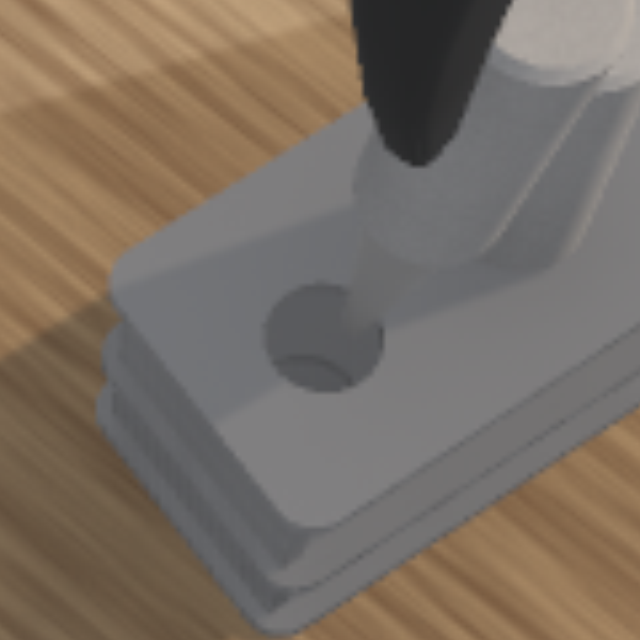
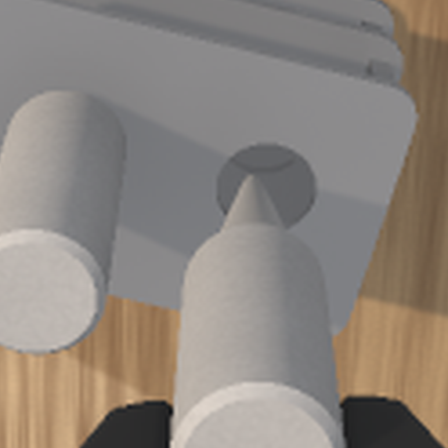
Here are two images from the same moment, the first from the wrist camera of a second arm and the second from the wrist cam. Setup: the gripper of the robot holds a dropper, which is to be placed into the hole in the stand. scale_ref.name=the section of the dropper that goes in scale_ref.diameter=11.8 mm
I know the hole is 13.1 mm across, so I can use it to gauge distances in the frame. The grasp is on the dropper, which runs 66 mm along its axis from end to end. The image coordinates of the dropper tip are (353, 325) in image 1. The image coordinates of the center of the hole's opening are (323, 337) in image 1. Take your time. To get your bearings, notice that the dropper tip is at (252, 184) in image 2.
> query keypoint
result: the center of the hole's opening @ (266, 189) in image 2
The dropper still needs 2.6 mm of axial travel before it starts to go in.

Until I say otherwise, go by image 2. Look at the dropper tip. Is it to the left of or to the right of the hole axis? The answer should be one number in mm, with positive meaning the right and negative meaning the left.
-1.8
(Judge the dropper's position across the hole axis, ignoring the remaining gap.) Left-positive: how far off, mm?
1.8 mm
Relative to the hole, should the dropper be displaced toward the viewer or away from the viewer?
Away from the viewer
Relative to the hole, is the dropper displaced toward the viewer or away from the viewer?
Toward the viewer
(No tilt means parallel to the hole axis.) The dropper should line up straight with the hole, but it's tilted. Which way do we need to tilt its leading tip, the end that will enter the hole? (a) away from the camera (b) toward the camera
b
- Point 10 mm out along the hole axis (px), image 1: (336, 291)
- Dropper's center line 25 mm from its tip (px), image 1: (415, 219)
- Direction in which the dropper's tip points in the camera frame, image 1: [-0.10, 0.22, 0.97]
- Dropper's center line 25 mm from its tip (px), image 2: (253, 267)
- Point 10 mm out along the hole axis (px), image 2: (268, 228)
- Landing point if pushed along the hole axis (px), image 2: (251, 174)
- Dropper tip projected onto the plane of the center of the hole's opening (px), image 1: (349, 337)
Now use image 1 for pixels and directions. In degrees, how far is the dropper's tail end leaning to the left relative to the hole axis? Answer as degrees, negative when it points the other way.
-7
